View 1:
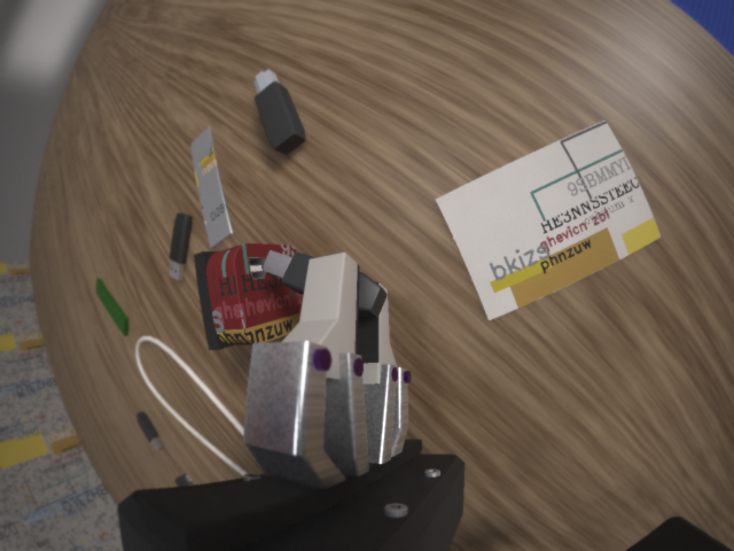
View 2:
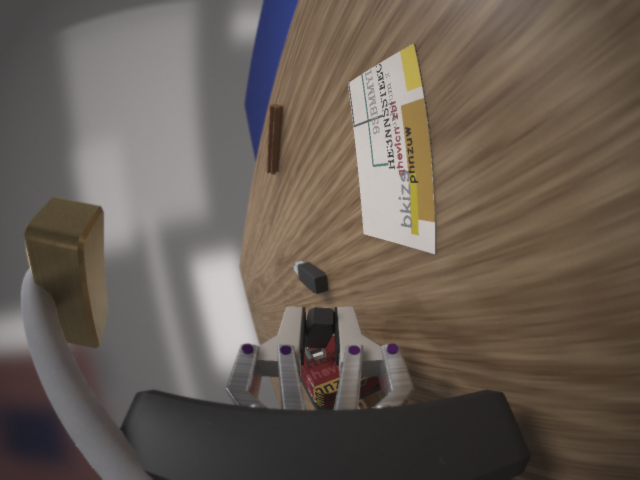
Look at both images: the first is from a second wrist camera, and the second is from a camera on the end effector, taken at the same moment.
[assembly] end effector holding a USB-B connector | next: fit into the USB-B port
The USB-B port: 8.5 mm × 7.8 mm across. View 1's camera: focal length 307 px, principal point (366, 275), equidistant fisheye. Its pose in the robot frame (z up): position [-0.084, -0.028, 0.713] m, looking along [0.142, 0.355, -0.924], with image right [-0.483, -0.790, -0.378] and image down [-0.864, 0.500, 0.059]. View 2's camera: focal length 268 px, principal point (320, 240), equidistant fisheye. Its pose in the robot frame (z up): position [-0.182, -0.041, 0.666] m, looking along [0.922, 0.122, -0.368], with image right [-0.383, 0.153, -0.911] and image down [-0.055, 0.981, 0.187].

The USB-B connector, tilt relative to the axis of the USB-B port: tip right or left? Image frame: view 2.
Left
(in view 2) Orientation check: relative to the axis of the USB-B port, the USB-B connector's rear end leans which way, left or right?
Right
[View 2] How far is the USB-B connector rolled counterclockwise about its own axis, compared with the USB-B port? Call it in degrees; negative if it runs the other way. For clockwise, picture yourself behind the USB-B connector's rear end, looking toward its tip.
-24
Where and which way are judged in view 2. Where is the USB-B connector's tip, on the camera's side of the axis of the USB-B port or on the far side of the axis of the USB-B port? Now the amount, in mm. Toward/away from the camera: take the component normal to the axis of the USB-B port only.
Camera's side, 1.1 mm
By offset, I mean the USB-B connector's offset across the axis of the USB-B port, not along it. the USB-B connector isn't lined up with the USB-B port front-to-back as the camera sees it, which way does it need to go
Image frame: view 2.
back, away from the camera
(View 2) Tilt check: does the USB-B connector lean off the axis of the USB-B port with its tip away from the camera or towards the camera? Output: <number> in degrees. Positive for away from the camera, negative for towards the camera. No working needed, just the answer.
24
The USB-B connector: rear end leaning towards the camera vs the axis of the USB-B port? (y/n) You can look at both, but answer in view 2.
Yes
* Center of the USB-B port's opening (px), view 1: (257, 268)
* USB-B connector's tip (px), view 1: (271, 263)
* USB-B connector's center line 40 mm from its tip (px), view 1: (369, 299)
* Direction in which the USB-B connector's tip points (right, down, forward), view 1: [-0.88, -0.28, 0.39]
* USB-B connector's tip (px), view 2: (312, 344)
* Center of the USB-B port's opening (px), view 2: (317, 353)
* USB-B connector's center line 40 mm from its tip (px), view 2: (322, 318)
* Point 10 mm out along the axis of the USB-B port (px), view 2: (317, 342)
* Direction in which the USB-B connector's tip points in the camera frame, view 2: [-0.13, 0.63, 0.77]
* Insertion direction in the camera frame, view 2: [0.00, 0.89, 0.45]
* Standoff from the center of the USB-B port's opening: 9.9 mm
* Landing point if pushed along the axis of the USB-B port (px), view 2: (312, 354)
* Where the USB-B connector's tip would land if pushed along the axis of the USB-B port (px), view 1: (251, 267)
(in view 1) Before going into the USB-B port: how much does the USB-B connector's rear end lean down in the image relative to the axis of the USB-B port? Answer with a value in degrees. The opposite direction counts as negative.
24
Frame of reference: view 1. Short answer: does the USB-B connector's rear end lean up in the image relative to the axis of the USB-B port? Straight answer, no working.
No
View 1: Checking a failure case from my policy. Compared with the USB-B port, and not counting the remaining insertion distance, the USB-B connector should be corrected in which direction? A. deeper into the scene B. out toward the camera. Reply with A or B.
A
